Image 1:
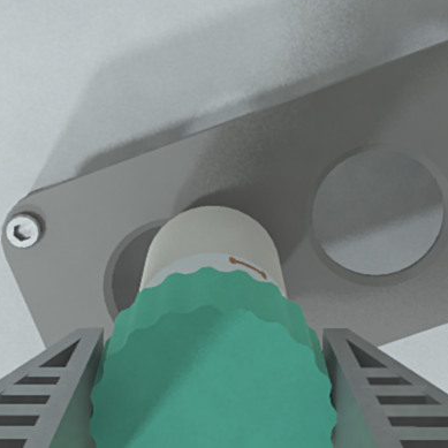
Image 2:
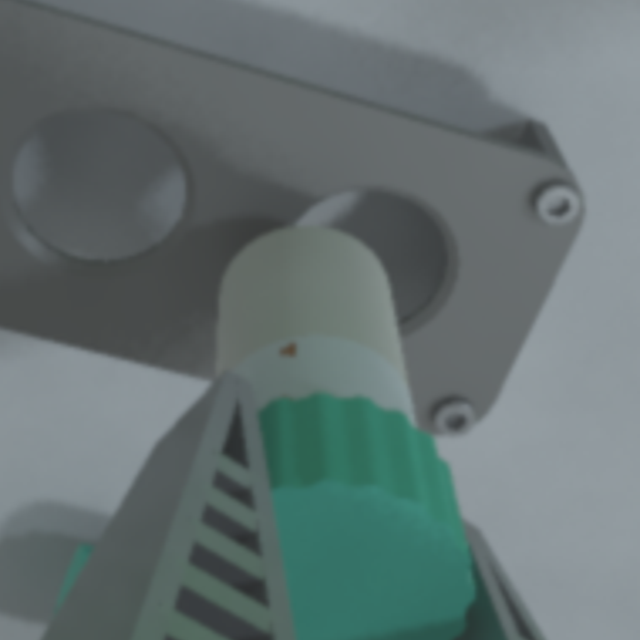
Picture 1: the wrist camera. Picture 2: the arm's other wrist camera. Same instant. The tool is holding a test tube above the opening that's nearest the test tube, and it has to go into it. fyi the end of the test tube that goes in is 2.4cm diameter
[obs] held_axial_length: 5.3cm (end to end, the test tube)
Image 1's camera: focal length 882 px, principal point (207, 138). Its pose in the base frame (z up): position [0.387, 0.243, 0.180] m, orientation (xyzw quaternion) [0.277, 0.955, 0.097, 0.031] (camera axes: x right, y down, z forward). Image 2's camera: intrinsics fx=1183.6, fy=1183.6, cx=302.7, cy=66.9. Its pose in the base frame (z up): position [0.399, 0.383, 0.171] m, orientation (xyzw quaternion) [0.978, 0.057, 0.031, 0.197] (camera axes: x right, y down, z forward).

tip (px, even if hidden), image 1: (212, 268)
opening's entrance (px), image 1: (176, 288)
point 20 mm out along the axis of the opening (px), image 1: (171, 332)
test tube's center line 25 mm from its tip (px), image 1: (212, 325)
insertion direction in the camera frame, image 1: [0.01, -0.20, 0.98]
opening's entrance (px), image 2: (365, 267)
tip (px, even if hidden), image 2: (304, 295)
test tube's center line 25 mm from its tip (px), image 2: (312, 411)
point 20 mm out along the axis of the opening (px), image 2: (378, 351)
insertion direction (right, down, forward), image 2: [-0.04, -0.39, 0.92]
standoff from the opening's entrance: 6.2 mm
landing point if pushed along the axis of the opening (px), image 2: (302, 271)
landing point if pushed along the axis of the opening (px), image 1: (212, 257)
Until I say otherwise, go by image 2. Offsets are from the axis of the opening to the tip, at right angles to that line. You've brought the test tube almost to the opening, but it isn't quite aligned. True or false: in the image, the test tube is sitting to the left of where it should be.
True
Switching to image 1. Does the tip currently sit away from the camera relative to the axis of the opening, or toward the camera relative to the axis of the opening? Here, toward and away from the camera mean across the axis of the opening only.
toward
